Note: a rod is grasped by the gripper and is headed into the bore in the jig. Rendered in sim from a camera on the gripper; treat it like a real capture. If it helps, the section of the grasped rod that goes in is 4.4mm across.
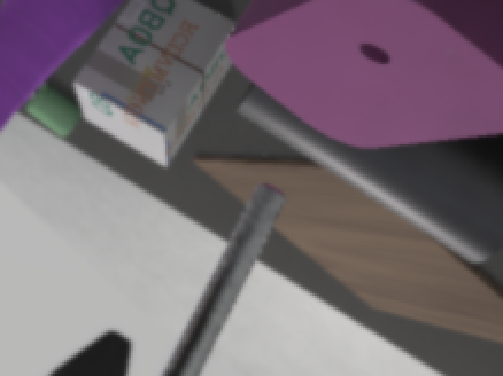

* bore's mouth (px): (374, 53)
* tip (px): (273, 189)
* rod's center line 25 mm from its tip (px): (190, 354)
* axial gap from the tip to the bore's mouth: 25.7 mm
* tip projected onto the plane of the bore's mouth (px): (353, 48)
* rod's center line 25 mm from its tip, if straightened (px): (182, 348)
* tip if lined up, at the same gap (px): (294, 197)
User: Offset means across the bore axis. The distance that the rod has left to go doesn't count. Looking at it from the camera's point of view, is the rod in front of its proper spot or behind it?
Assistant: behind
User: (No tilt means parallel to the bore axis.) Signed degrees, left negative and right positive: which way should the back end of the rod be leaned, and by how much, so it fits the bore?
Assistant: -3°
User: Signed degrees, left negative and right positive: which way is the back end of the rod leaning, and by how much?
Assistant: +3°
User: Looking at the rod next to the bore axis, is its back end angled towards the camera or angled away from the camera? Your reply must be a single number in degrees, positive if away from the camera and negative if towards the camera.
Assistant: 4
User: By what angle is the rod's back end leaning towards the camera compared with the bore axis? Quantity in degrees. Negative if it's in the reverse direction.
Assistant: -4
